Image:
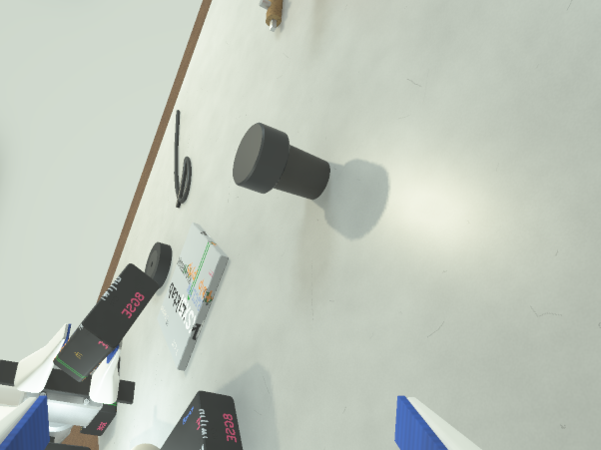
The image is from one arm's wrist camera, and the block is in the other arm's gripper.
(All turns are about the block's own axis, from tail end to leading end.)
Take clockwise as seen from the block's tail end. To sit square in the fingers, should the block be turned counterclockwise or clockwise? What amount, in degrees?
Clockwise, 25.9°

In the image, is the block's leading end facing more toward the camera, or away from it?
Toward

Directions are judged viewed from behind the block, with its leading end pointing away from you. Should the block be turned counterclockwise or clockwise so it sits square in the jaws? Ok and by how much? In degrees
Clockwise, 25.9°

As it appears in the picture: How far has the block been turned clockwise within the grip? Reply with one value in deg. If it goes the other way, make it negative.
+25.9
